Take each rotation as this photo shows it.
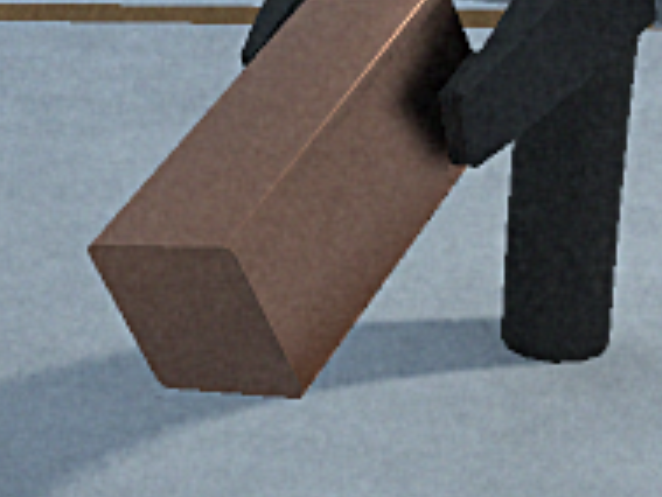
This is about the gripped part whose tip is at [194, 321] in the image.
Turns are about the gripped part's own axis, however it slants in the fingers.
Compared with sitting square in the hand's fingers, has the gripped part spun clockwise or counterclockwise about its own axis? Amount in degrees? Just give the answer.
14.0° counterclockwise
